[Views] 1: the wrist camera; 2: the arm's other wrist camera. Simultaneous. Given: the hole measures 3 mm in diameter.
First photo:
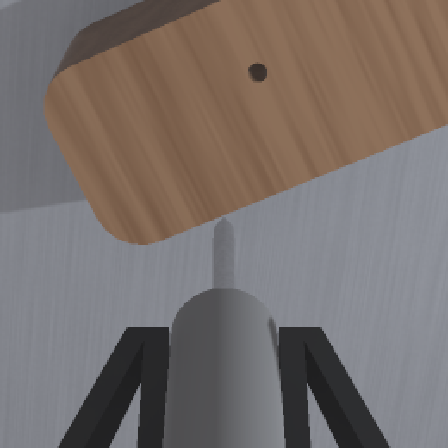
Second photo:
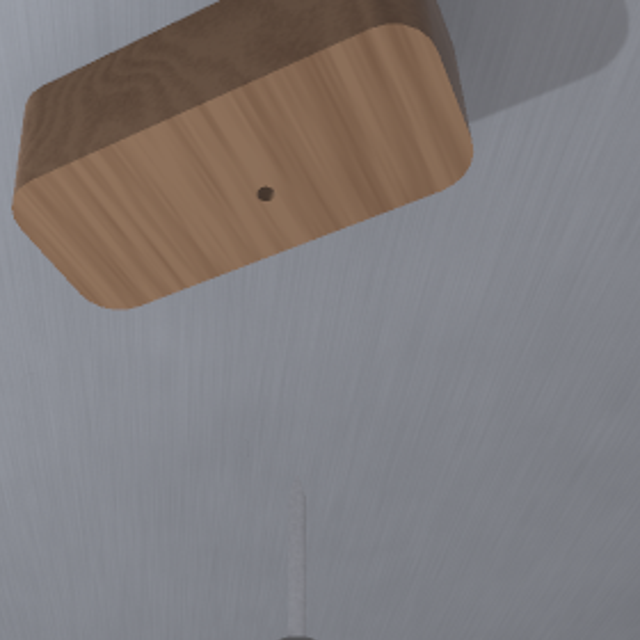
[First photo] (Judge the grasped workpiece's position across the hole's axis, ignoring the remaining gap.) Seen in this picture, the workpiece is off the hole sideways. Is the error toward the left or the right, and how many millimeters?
Toward the left, 3 mm
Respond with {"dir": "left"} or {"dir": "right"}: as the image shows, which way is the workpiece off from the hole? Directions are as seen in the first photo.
{"dir": "left"}
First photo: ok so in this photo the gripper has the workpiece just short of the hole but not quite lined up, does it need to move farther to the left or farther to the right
farther to the right
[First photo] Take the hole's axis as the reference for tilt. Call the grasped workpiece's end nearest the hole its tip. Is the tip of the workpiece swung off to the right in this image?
No.
